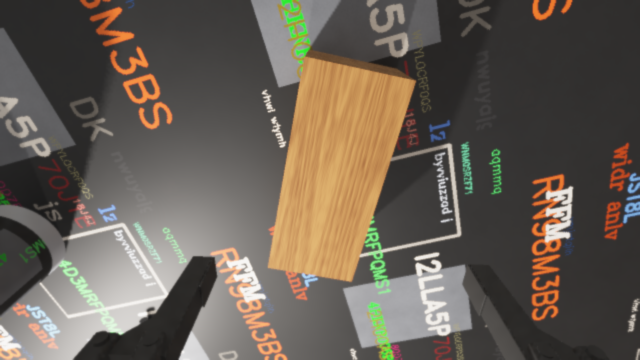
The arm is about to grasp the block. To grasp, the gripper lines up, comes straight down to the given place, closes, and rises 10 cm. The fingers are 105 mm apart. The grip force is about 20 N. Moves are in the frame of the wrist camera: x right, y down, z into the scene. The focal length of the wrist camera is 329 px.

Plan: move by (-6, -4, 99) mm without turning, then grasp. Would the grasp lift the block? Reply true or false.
true

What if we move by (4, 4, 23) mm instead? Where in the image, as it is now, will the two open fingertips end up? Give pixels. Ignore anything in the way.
(240, 261) and (452, 268)

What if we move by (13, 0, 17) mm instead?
(255, 257) and (476, 264)
